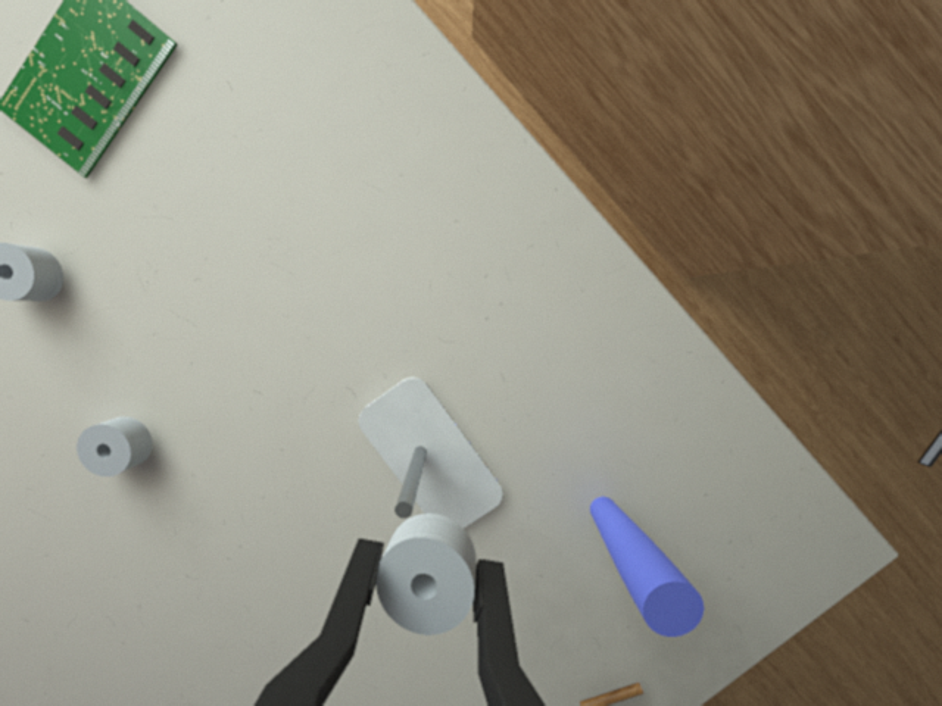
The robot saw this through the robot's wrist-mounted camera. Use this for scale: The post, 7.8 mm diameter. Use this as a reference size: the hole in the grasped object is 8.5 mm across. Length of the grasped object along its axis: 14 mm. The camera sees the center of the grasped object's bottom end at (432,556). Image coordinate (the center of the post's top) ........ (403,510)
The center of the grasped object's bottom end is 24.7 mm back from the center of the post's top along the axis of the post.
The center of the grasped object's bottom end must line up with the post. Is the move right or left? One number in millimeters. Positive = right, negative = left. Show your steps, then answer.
Leading end at (432,556), post at (403,510)
Gap along the axis ≈ 24.7 mm
Pushed straight on, it lands at (437,513)
Its miss has a component of 33.7 px right
Scale that way ≈ 2.33 px/mm
Offset = 33.7 / 2.33 = 14.5 mm
So: -14.5
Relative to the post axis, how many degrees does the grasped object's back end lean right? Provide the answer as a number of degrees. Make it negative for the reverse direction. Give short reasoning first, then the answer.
Leading end at (432,556)
10 mm back along its center line: (426,577)
If it were straight, that would be at (429,579)
The difference has a component of 3.3 px left
At about 3.08 px/mm, that's 3.3 / 3.08 = 1.1 mm
Its back end leans asin(1.1 / 10) = 6° that way, so its leading end points right
So: -6
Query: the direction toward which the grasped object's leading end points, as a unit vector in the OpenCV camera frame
[0.11, -0.04, 0.99]
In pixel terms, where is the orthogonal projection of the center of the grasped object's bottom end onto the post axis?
(391,552)
